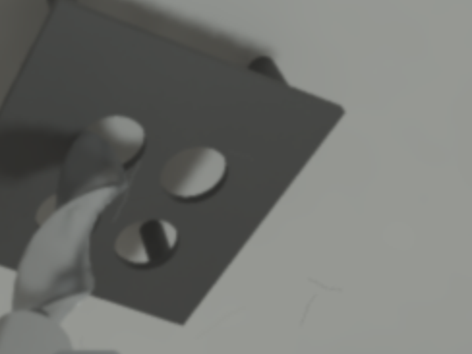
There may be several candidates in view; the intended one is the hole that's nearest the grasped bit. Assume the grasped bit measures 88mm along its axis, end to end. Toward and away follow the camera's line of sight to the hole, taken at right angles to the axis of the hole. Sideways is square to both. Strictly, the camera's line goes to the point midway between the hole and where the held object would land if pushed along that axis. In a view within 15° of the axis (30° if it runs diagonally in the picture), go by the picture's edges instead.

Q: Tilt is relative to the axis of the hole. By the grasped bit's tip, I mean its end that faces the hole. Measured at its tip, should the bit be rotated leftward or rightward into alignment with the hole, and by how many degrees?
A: Leftward, 18°

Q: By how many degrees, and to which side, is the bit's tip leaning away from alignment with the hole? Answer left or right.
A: 18 degrees, right

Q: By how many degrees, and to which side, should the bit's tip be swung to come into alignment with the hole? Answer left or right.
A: 18 degrees, left

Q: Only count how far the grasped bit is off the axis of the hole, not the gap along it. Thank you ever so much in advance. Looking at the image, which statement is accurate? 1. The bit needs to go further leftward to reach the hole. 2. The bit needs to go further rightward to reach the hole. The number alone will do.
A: 2

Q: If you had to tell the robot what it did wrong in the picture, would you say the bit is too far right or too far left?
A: I'd say it's too far left.
